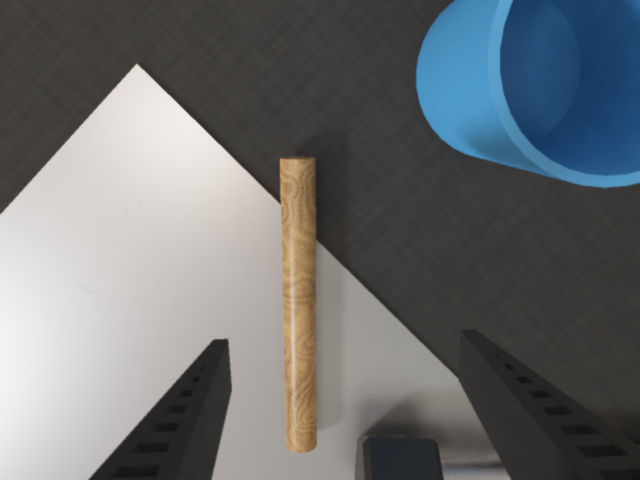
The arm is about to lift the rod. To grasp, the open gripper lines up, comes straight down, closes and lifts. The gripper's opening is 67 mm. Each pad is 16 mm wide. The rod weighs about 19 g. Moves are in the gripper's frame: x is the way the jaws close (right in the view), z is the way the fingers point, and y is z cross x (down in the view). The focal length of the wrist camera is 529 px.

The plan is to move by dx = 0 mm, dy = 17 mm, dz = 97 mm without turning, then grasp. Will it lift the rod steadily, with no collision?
No.
